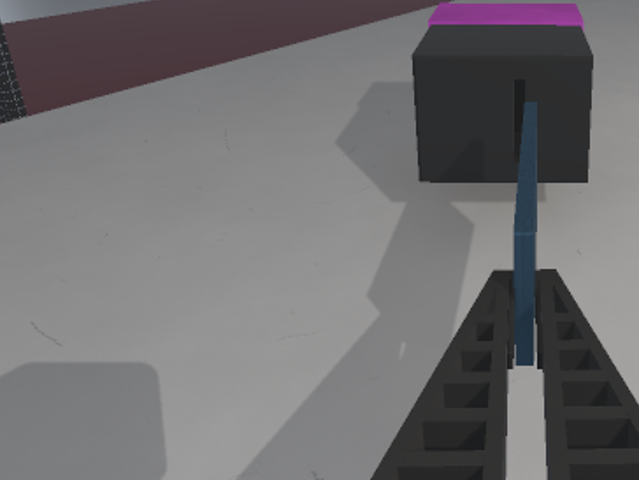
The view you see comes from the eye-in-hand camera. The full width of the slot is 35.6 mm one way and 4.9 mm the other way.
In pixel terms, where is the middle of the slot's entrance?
(519, 122)

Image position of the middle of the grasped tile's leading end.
(531, 148)

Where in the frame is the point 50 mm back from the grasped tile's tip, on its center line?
(528, 215)

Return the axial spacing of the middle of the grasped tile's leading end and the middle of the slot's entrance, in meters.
0.035 m

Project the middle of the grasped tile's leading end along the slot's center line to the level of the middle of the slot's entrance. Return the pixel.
(530, 115)

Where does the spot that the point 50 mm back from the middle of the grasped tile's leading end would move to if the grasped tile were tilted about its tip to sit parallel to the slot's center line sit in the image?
(533, 215)

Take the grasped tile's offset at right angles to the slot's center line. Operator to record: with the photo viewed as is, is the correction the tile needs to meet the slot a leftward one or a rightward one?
Leftward

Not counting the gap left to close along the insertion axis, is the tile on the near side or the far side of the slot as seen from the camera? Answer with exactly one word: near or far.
near

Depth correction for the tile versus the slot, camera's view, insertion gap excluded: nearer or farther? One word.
farther

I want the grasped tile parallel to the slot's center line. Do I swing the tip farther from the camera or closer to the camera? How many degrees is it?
0°

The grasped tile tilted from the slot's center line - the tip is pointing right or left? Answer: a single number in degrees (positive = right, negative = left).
2

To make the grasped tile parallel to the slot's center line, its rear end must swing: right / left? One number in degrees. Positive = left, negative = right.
-2
